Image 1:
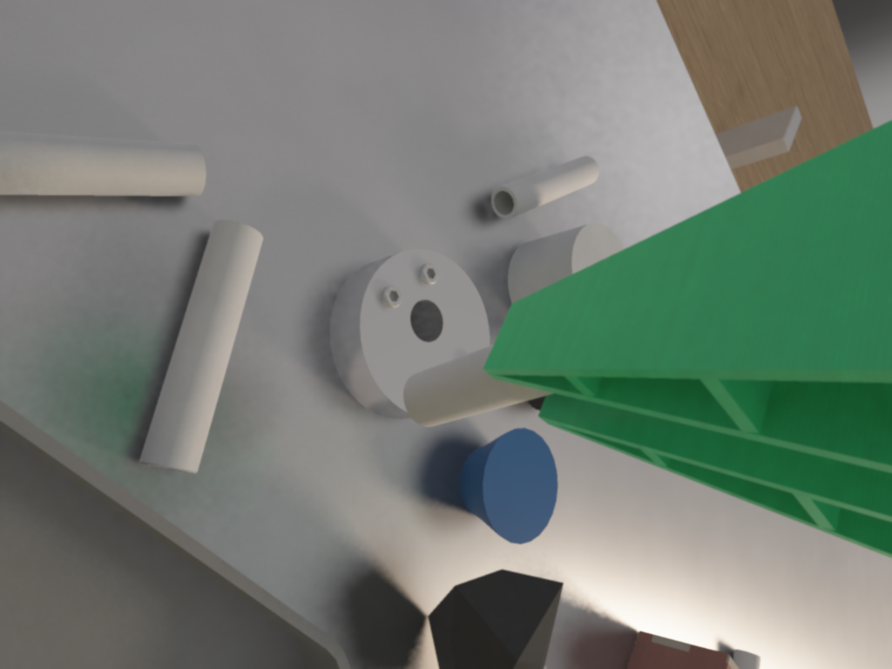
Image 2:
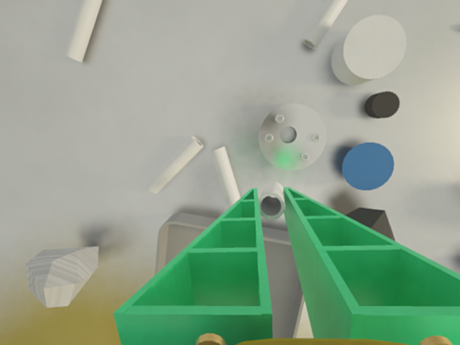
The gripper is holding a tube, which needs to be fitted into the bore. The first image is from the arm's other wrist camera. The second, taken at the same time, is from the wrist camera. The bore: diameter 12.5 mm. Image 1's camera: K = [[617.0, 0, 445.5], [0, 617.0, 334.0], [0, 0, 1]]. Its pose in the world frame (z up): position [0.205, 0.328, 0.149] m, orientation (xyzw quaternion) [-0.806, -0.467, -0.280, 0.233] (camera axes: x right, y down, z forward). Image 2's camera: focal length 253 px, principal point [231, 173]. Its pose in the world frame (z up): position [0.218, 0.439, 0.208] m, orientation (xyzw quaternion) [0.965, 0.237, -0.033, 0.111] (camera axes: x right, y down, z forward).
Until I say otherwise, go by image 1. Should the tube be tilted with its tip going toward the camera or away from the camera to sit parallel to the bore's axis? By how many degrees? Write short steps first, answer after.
Tip at [425, 399]
10 mm back along its center line: [456, 389]
If it were straight, that would be at [456, 397]
The difference has a component of 1.5 px away from the camera
At about 3.57 px/mm, that's 1.5 / 3.57 = 0.4 mm
Its tail end leans asin(0.4 / 10) = 2° that way, so its tip points toward the camera
Answer: 2 degrees away
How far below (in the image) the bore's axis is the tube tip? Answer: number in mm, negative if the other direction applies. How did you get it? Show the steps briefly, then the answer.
Tip at [425, 399], bore at [427, 320]
Gap along the axis ≈ 31.0 mm
Pushed straight in, it lands at [346, 403]
Its miss has a component of 70.8 px down in the image
Scale that way ≈ 3.69 px/mm
Offset = 70.8 / 3.69 = 19.2 mm
Answer: 19.2
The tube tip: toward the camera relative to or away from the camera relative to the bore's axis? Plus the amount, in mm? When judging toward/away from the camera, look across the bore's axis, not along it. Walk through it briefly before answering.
Tip at [425, 399], bore at [427, 320]
Gap along the axis ≈ 31.0 mm
Pushed straight in, it lands at [346, 403]
Its miss has a component of 90.9 px toward the camera
Scale that way ≈ 2.95 px/mm
Offset = 90.9 / 2.95 = 30.8 mm
Answer: 30.8 mm toward
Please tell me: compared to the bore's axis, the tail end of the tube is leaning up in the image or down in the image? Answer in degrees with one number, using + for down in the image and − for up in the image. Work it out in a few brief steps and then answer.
Tip at [425, 399]
10 mm back along its center line: [456, 389]
If it were straight, that would be at [456, 397]
The difference has a component of 8.0 px up in the image
At about 4.88 px/mm, that's 8.0 / 4.88 = 1.6 mm
Its tail end leans asin(1.6 / 10) = 9° that way, so its tip points down in the image
Answer: -9
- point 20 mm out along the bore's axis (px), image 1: [475, 310]
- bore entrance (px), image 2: [288, 134]
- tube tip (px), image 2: [273, 190]
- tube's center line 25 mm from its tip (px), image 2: [272, 195]
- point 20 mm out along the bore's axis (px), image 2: [291, 136]
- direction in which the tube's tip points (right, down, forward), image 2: [0.19, -0.04, 0.98]
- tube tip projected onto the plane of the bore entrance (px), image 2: [271, 180]
